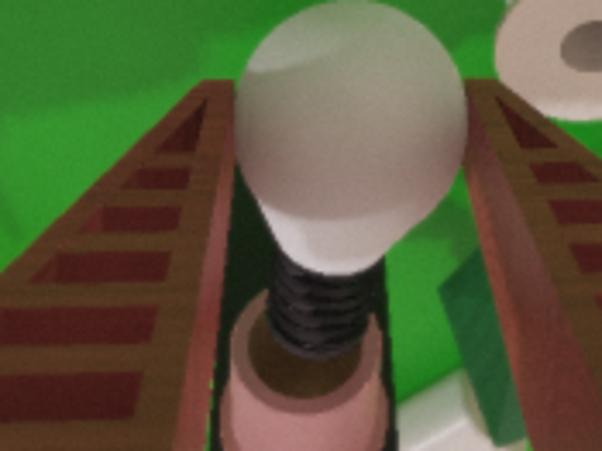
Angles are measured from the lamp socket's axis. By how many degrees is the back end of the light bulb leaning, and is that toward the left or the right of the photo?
6°, toward the right.
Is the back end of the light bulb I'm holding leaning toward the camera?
No.
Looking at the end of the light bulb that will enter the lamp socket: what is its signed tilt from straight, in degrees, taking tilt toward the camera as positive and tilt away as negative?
10°
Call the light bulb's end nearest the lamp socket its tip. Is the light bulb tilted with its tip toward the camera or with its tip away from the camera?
It's tilted 10° with its tip toward the camera.
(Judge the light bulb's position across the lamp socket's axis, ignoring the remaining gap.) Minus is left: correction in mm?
-1.6 mm
